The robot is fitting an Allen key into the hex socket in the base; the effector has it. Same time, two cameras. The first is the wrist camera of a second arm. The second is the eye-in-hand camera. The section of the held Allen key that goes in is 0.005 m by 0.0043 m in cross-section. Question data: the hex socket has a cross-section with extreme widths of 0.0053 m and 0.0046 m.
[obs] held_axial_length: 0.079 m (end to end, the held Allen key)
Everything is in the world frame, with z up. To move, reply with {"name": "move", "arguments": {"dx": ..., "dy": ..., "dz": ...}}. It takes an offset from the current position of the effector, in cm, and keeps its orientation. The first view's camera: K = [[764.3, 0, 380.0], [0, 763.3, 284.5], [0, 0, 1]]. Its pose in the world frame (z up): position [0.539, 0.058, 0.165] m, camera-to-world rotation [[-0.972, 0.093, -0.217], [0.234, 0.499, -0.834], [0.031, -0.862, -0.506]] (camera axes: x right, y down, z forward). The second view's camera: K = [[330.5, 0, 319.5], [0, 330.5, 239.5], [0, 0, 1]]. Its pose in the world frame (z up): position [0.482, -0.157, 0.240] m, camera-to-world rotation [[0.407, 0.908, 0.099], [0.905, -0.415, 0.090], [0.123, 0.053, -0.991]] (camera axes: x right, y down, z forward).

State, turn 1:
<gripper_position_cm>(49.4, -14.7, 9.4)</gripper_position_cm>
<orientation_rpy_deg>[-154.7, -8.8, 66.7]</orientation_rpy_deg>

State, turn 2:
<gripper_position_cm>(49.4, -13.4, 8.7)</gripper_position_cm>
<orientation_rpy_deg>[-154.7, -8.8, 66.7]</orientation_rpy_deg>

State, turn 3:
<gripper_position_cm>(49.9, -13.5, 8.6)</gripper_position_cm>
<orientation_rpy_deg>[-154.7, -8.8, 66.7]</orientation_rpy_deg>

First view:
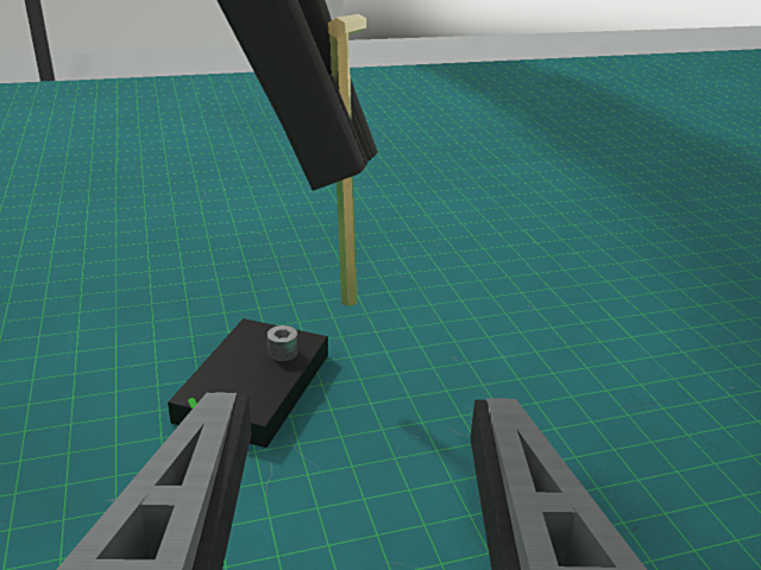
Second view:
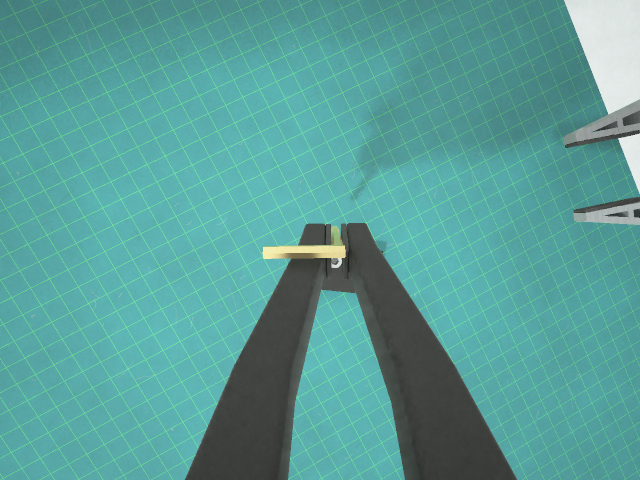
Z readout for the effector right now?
8.6 cm
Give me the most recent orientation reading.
[-154.7, -8.8, 66.7]
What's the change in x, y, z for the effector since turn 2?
(0.5, -0.1, -0.1)
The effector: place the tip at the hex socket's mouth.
{"name": "move", "arguments": {"dx": 1.9, "dy": -0.6, "dz": -1.2}}
